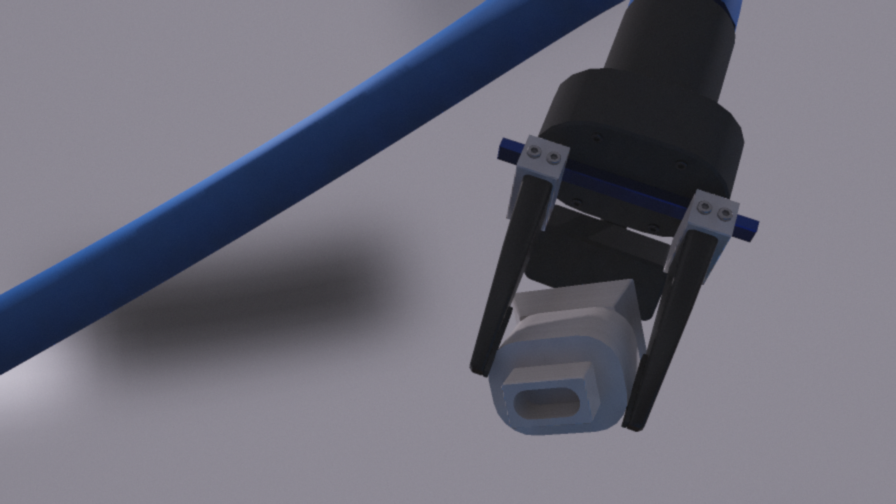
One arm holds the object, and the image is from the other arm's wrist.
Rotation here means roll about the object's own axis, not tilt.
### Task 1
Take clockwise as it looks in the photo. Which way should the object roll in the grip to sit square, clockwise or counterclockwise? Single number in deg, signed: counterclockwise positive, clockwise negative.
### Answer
-29.2

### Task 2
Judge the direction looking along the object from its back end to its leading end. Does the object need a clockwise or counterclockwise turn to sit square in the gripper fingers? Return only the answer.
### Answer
Counterclockwise

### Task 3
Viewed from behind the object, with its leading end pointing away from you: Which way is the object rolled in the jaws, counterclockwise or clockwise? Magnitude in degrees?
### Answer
29.2° clockwise
